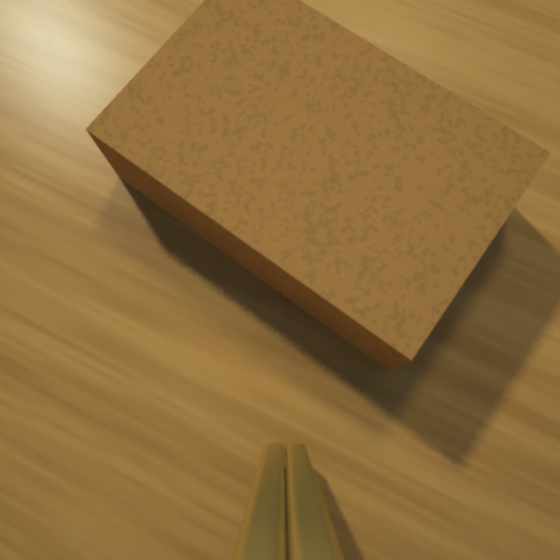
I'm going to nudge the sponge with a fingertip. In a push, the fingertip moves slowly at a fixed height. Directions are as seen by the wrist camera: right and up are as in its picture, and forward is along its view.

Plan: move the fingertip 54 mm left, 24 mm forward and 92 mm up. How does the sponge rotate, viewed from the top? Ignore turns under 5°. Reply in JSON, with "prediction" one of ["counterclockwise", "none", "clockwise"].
{"prediction": "clockwise"}
